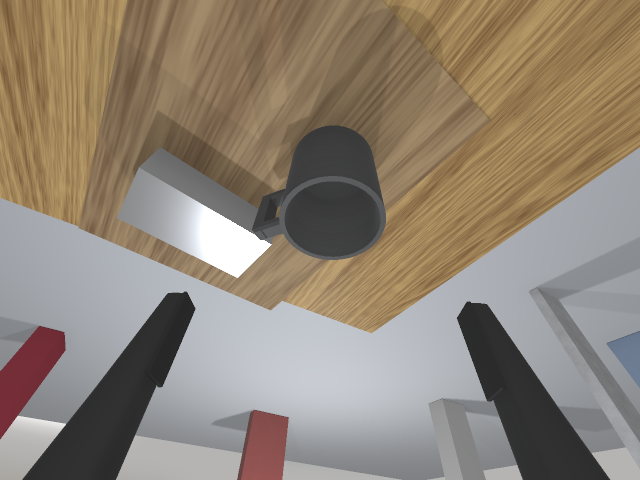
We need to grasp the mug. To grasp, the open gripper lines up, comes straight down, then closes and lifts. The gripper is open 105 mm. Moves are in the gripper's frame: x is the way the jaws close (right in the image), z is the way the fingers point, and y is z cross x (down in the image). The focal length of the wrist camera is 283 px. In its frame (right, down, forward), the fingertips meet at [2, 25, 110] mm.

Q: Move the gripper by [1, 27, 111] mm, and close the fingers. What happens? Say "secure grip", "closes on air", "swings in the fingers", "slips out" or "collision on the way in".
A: secure grip

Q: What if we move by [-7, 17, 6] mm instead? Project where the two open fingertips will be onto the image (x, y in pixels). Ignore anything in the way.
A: [194, 311] and [428, 319]

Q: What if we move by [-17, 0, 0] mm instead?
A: [148, 298] and [415, 308]

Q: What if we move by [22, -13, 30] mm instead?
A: [258, 228] and [499, 234]

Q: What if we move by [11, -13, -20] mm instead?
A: [189, 330] and [535, 343]
